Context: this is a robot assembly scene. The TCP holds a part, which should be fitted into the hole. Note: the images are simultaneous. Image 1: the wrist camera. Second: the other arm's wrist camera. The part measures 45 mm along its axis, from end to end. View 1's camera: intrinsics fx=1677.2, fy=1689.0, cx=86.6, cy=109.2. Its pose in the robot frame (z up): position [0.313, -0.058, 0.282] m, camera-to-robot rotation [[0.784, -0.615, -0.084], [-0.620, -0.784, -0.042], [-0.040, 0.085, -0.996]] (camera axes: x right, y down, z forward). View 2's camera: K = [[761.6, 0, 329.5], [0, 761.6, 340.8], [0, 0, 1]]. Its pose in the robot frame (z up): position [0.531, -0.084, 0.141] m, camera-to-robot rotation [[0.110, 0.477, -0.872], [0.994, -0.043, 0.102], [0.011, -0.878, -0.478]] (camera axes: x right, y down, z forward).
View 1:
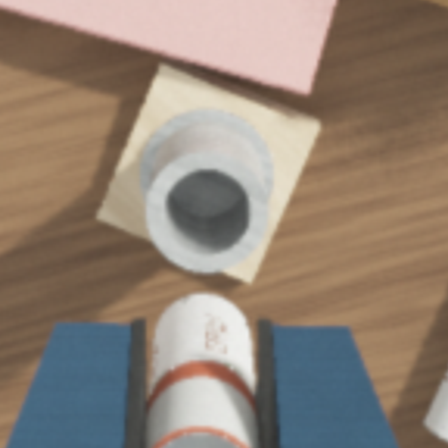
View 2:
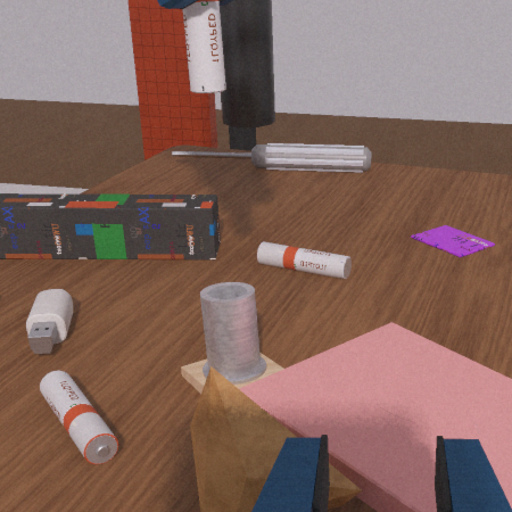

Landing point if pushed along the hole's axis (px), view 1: (202, 215)
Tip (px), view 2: (208, 91)
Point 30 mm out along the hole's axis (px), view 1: (208, 260)
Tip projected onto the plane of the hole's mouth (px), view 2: (227, 290)
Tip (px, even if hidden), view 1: (202, 339)
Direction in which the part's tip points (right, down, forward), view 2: [0.03, 0.90, 0.43]
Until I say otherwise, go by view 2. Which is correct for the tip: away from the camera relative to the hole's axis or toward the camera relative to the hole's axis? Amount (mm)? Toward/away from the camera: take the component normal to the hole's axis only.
Away, 1 mm
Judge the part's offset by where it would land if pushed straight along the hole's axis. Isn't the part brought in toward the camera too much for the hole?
No
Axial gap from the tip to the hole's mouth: 64 mm
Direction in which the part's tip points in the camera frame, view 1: [0.07, -0.15, 0.99]
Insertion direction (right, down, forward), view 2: [0.03, 0.90, 0.43]
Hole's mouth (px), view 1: (207, 212)
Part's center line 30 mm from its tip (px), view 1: (201, 431)
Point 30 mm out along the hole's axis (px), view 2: (219, 203)
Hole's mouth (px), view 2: (227, 291)
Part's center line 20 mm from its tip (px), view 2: (201, 18)
